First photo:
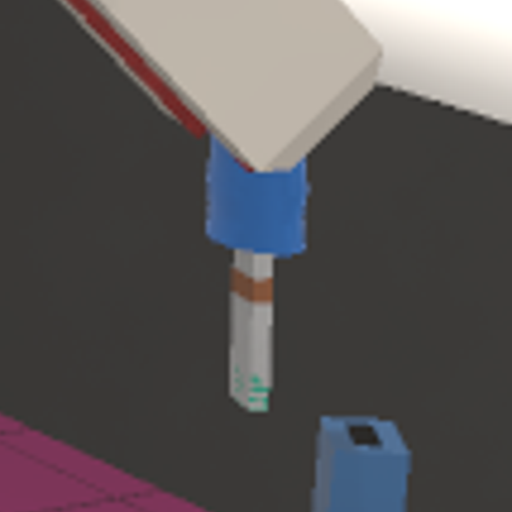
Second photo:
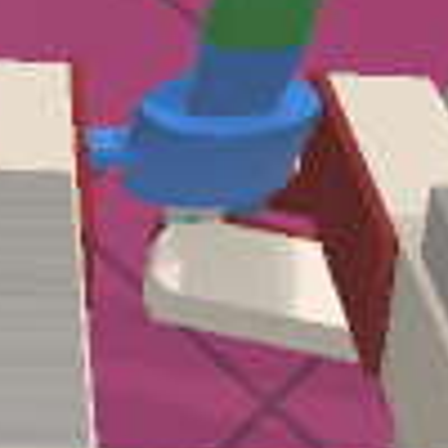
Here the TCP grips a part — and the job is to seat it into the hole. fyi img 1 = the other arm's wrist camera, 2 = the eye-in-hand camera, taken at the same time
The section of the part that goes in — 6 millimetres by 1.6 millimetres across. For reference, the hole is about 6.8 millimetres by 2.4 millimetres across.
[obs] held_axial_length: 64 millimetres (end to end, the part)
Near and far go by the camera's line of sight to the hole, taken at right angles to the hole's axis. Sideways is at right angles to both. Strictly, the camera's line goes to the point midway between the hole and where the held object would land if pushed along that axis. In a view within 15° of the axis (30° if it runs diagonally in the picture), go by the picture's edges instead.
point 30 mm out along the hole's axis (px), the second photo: (280, 25)
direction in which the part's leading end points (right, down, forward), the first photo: [-0.02, 0.95, 0.30]
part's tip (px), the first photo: (248, 402)
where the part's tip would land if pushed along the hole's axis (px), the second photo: (189, 220)
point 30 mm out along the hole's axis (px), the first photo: (400, 49)
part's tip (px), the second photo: (191, 216)
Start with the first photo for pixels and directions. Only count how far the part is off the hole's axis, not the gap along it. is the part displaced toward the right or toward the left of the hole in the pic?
toward the left
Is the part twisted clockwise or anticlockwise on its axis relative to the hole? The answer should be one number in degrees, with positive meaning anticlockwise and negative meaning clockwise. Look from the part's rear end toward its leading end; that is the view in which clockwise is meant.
+12
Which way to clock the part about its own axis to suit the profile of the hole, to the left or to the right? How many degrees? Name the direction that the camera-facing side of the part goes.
left, 12°
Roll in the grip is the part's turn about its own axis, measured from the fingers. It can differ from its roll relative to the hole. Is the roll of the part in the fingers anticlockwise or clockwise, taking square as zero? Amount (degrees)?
anticlockwise, 4°
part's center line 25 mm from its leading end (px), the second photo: (220, 134)
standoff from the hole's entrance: 1.3 mm
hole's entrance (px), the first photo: (363, 435)
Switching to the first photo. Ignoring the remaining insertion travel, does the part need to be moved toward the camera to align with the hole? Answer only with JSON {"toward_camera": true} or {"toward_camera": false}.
{"toward_camera": true}
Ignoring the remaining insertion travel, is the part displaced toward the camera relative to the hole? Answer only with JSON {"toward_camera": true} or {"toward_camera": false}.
{"toward_camera": false}
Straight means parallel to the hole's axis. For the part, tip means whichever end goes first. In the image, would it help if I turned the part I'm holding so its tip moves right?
No
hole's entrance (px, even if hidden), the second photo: (232, 146)
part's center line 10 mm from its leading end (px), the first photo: (252, 281)
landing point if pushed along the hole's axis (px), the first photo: (247, 418)
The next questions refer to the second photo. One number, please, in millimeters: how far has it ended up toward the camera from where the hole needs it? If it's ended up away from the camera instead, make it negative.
+9.7 mm
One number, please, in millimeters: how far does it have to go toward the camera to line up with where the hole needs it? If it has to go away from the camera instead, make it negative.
-9.7 mm
